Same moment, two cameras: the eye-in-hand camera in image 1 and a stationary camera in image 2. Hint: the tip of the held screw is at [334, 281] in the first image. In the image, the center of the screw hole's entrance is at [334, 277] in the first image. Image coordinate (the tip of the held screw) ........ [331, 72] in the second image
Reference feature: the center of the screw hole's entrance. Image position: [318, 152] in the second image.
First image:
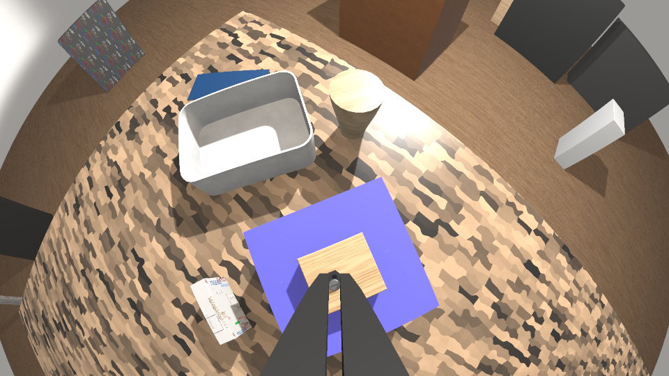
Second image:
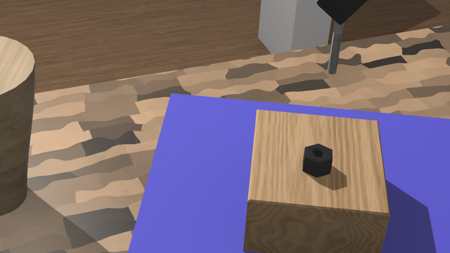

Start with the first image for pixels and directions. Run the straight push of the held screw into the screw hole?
Yes. It's lined up and straight, so slide it straight in.
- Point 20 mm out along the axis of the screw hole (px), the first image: [334, 279]
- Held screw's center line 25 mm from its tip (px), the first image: [334, 284]
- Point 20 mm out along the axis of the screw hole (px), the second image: [326, 106]
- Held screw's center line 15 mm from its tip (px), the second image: [338, 31]
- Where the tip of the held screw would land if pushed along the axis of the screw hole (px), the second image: [318, 152]
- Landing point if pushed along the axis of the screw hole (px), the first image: [334, 277]
